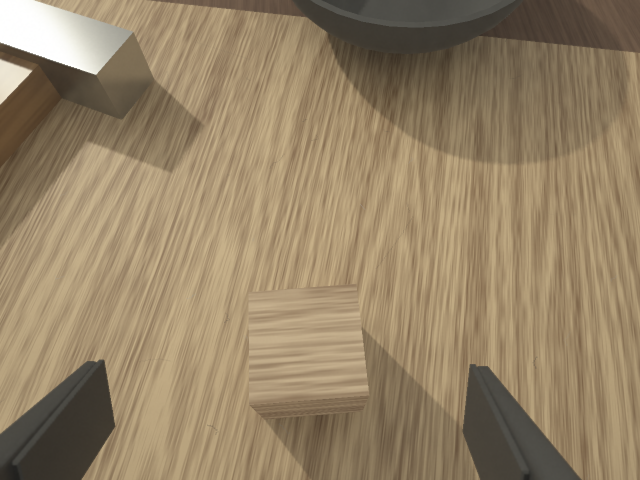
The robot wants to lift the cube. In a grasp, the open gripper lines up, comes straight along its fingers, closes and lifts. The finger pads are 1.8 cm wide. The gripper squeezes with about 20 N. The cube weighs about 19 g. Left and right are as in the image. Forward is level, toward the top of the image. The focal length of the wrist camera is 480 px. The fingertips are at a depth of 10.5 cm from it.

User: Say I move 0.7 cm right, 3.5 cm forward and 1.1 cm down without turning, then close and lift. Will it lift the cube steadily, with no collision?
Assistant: No

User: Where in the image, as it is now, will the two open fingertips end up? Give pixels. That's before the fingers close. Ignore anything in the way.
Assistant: (178, 267) and (463, 269)

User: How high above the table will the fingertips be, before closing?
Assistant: 4.2 cm

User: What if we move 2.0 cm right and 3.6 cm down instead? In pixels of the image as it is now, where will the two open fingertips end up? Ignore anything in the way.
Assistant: (229, 414) and (503, 418)

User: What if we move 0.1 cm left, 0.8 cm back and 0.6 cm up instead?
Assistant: (86, 428) and (474, 434)

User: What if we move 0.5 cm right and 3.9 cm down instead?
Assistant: (180, 416) and (447, 420)
